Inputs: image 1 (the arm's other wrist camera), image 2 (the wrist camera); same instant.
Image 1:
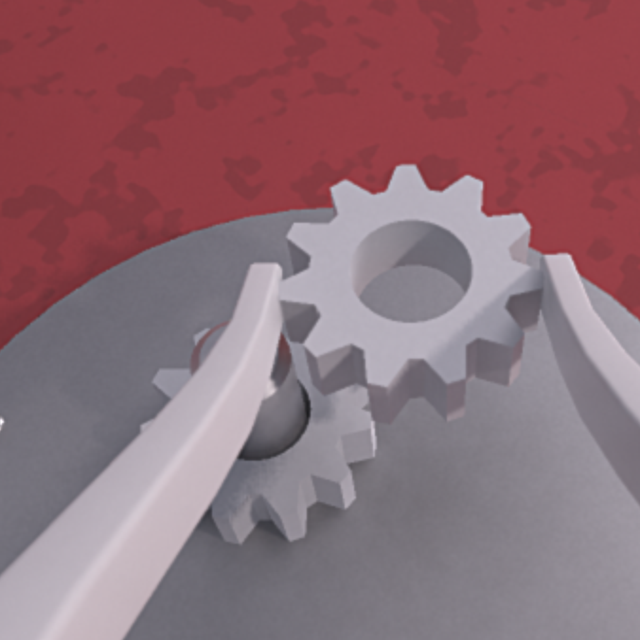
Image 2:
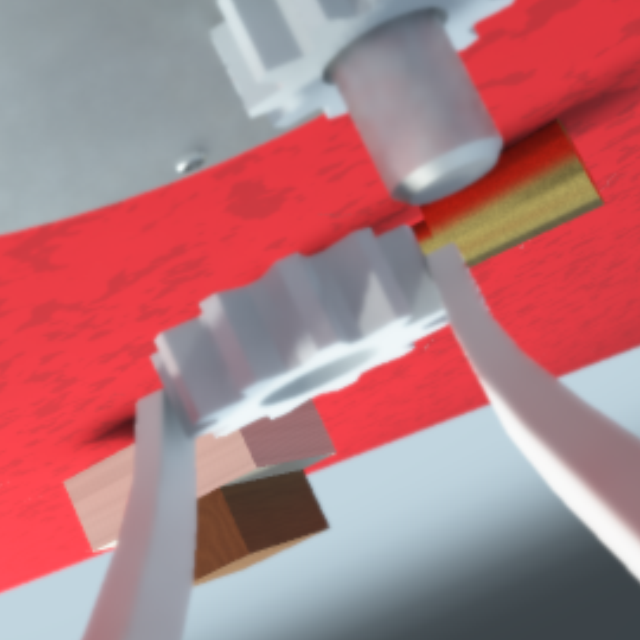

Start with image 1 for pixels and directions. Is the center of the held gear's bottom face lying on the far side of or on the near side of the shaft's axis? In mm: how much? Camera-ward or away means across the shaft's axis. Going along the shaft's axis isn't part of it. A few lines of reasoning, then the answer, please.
Image 1: leading end at (412, 313), shaft at (239, 355)
Image 2: leading end at (281, 295), shaft at (452, 181)
Let g be the gap along the axis, d the offset away from image 1's camera, and s the offset to the right in image 1
s ≈ 22.3 mm
In image 1 it looks -1.6 mm out along the axis: 0.51 g + 0.85 d - 0.14 s = -1.6
In image 2 it looks 2.5 mm out along the axis: 0.98 g + 0.22 d + 0.04 s = 2.5
Solving: g = 1.4 mm, d = 0.9 mm
Answer: 0.9 mm to the far side

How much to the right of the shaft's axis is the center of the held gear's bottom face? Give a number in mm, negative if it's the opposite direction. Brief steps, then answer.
Leading end at (412, 313), shaft at (239, 355)
Gap along the axis ≈ 1.5 mm
Pushed straight on, it lands at (413, 318)
Its miss has a component of 177.8 px right
Scale that way ≈ 7.99 px/mm
Offset = 177.8 / 7.99 = 22.3 mm
Answer: 22.3
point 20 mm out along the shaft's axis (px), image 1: (209, 267)
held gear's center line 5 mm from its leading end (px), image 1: (412, 292)
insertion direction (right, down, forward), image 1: [-0.03, 0.50, 0.87]
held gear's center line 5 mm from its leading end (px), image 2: (300, 336)
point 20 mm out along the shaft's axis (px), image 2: (541, 354)
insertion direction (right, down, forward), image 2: [-0.41, -0.89, 0.20]
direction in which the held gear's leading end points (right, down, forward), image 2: [-0.41, -0.89, 0.20]
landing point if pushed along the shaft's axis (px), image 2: (275, 283)

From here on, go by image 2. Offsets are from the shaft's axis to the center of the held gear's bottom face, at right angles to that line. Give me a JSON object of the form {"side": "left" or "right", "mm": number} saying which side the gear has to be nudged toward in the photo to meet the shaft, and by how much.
{"side": "right", "mm": 21.4}

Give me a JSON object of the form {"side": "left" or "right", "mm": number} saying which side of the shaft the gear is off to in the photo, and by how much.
{"side": "left", "mm": 21.4}
